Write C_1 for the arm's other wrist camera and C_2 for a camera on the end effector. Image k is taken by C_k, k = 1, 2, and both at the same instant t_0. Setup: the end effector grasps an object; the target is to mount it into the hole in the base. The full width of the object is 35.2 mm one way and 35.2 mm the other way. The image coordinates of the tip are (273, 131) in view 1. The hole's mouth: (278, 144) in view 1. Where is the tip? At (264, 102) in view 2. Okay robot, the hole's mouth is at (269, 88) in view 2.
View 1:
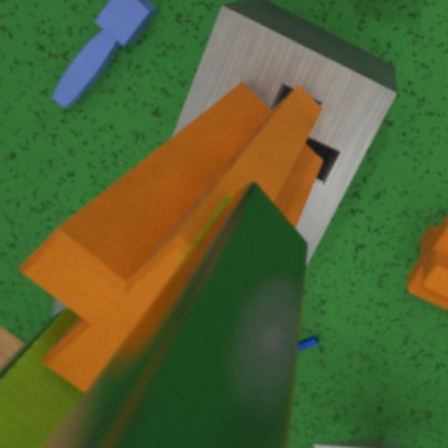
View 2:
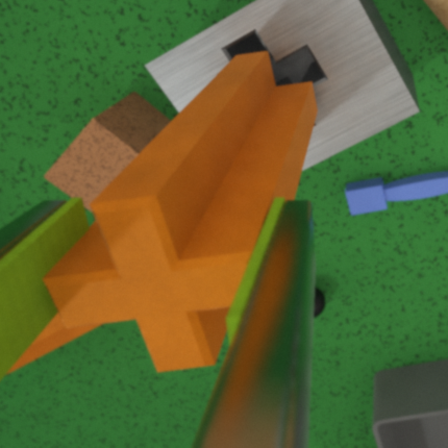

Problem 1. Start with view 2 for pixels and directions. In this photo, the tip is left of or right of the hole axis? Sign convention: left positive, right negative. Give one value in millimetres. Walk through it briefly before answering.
Tip at (264, 102), hole at (269, 88)
Gap along the axis ≈ 1.6 mm
Pushed straight in, it lands at (265, 100)
Its miss has a component of 5.5 px left
Scale that way ≈ 2.91 px/mm
Offset = 5.5 / 2.91 = 1.9 mm
=> 1.9
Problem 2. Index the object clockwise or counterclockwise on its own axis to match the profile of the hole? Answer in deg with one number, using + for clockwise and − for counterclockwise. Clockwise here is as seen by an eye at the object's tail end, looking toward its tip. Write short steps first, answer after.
Across its tip, its midline runs from (217, 108) to (311, 95)
Matched to the hole, that would run from (224, 123) to (305, 79)
So it's rolled about 21° clockwise
=> -21
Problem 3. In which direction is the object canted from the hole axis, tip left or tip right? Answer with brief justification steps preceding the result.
Tip at (264, 102)
50 mm back along its center line: (228, 165)
If it were straight, that would be at (221, 164)
The difference has a component of 6.2 px right
At about 3.94 px/mm, that's 6.2 / 3.94 = 1.6 mm
Its tail end leans asin(1.6 / 50) = 2° that way, so its tip points left
=> Left
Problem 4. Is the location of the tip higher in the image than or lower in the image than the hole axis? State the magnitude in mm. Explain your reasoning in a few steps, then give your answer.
Tip at (264, 102), hole at (269, 88)
Gap along the axis ≈ 1.6 mm
Pushed straight in, it lands at (265, 100)
Its miss has a component of 12.8 px down in the image
Scale that way ≈ 2.79 px/mm
Offset = 12.8 / 2.79 = 4.6 mm
=> Lower, 4.6 mm
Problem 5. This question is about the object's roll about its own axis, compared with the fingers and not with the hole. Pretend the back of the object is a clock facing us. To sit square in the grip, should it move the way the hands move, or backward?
It should move the way the hands move, 8°.
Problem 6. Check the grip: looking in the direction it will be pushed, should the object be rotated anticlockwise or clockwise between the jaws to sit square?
It should be rotated clockwise between the jaws.
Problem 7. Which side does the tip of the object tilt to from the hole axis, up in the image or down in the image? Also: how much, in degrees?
0°
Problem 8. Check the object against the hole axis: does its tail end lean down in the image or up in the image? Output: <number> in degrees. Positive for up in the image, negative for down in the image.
0
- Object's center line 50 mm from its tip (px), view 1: (226, 195)
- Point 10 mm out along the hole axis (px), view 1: (272, 154)
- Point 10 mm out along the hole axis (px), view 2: (263, 96)
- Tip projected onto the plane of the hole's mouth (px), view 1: (274, 130)
